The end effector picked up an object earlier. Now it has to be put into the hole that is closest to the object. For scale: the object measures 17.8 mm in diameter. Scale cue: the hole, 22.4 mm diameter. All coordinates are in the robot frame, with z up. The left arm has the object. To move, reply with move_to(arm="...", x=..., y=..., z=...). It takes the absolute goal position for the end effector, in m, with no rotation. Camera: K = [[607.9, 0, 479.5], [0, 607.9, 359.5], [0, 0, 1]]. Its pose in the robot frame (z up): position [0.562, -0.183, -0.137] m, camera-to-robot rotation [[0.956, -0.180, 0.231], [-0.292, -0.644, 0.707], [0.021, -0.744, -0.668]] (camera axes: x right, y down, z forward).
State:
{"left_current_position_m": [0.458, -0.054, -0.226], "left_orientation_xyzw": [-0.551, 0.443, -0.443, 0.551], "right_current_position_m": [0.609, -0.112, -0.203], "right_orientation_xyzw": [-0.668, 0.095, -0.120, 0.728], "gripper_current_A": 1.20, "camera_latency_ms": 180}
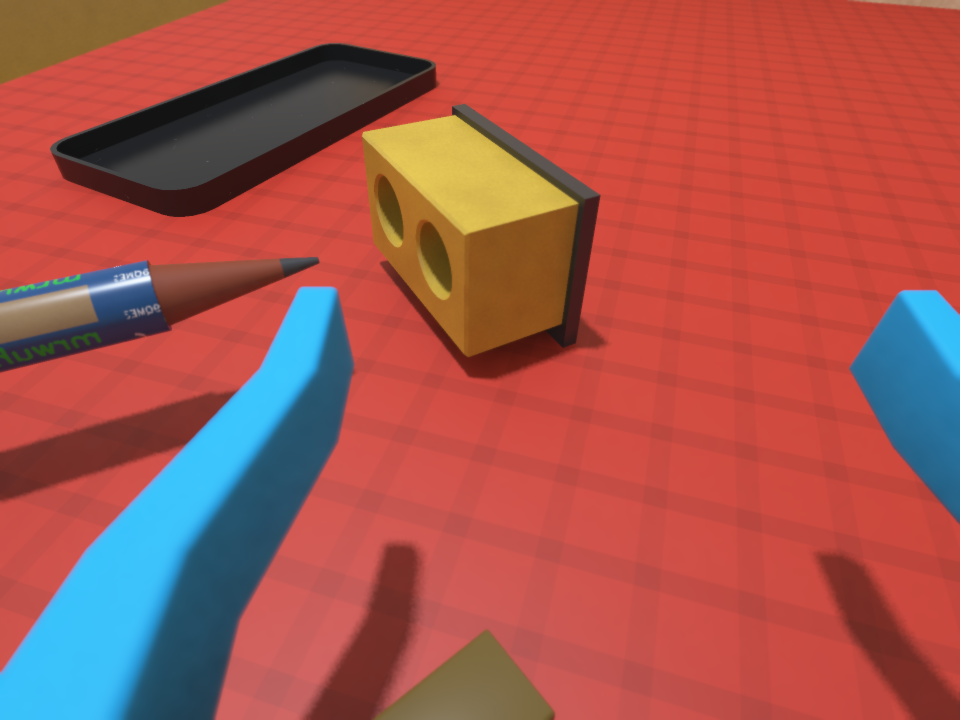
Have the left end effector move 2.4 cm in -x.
move_to(arm="left", x=0.434, y=-0.054, z=-0.226)
